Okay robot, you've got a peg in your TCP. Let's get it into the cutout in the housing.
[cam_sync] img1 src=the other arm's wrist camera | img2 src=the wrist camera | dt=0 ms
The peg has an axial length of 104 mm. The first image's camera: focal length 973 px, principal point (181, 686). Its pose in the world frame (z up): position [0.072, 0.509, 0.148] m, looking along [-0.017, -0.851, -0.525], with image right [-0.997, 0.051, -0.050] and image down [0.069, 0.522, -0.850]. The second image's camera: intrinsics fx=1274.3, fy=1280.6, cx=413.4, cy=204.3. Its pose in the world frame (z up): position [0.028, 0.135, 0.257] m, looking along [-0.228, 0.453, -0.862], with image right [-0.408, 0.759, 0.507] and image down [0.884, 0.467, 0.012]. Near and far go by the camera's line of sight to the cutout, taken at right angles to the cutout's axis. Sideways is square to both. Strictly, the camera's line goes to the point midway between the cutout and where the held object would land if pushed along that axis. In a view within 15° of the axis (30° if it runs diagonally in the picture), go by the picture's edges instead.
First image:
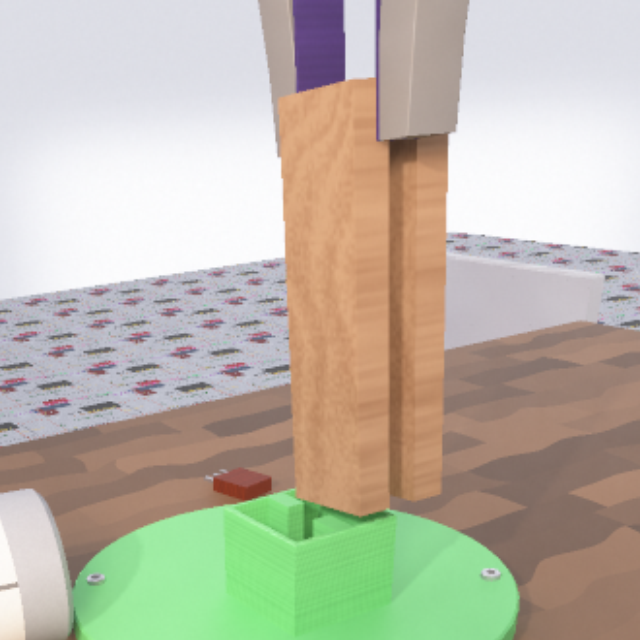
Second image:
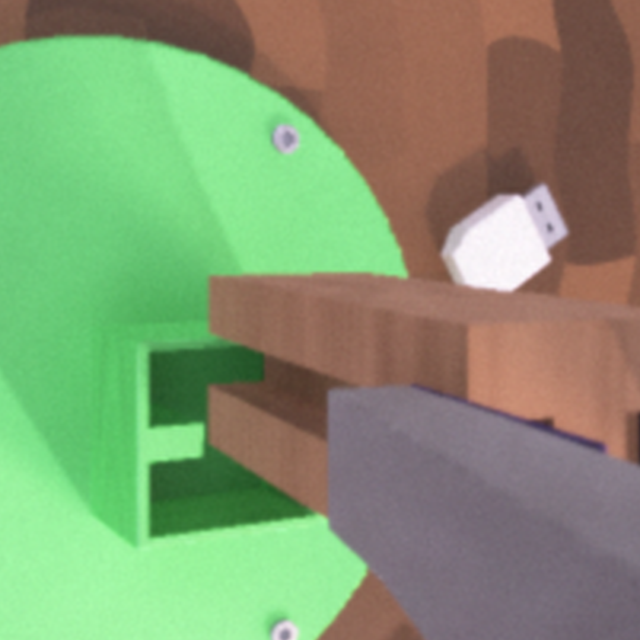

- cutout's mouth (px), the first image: (308, 510)
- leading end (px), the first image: (367, 495)
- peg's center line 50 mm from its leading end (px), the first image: (364, 316)
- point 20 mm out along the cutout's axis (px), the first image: (309, 445)
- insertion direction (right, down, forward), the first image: [0.05, 0.85, 0.52]
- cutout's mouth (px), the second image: (235, 436)
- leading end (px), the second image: (287, 354)
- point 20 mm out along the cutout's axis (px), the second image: (280, 456)
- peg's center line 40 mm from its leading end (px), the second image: (369, 382)
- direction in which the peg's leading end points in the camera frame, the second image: [-0.41, 0.00, 0.91]
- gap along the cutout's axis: 3.9 mm
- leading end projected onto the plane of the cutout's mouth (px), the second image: (279, 352)
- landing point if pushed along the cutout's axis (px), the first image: (366, 508)
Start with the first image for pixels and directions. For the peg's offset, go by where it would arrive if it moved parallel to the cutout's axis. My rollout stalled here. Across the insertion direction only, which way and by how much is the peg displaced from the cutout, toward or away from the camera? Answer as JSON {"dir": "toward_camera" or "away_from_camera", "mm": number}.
{"dir": "away_from_camera", "mm": 2.6}
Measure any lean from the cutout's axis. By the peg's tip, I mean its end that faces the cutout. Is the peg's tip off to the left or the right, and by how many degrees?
The right, 3°
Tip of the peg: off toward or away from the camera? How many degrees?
Toward, 5°
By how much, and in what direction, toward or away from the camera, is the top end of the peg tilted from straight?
5° away from the camera
